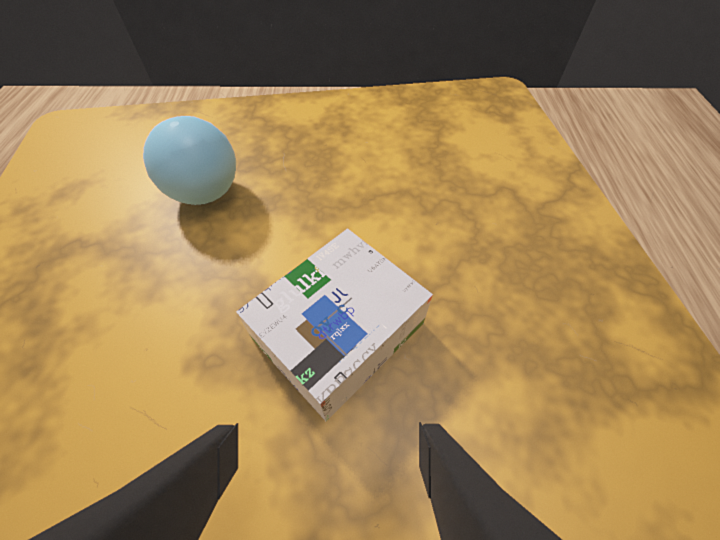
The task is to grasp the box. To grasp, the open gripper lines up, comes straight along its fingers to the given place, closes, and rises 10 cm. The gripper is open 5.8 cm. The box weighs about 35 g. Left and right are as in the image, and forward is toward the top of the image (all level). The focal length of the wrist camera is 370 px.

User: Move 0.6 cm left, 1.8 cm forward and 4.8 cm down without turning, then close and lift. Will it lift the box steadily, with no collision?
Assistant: No

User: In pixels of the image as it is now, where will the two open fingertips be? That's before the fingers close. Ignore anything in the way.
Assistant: (262, 420) and (389, 419)

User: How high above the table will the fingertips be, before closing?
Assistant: 0.9 cm
